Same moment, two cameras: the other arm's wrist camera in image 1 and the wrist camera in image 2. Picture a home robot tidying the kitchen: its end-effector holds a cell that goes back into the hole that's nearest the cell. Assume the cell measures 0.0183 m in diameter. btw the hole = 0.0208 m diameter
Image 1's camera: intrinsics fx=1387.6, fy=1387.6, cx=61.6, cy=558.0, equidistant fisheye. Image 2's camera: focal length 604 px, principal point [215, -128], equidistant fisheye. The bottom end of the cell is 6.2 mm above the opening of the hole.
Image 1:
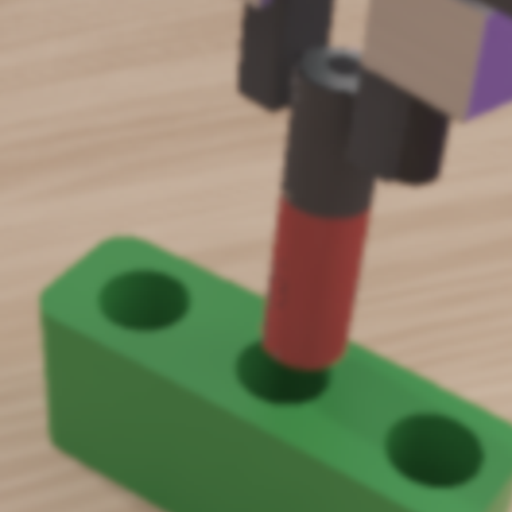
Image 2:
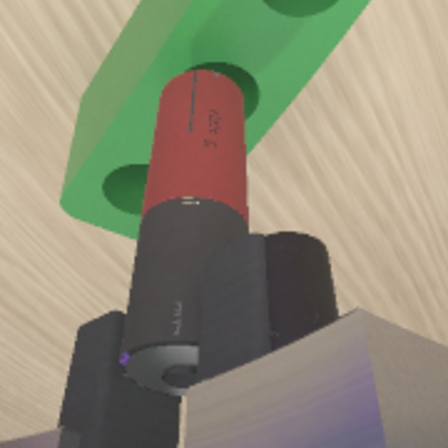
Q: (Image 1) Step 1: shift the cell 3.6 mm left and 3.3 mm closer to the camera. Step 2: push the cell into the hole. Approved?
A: No. Swing the cell's rear end 4° closer to the camera, pivoting on its tip. Then make that move, and slide it straight in.
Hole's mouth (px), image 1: [283, 370]
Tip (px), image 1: [304, 340]
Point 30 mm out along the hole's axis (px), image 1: [294, 261]
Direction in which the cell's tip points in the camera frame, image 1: [0.00, 0.66, 0.75]
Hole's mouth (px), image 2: [214, 98]
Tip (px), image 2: [201, 102]
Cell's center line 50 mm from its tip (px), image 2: [190, 291]
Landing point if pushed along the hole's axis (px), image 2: [200, 85]
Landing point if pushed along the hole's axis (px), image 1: [301, 361]
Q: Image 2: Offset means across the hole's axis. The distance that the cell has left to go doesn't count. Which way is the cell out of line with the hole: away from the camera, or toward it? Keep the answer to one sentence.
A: It is out of line toward the camera.
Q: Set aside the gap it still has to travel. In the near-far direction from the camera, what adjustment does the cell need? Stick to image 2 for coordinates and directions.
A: Move it farther from the camera.
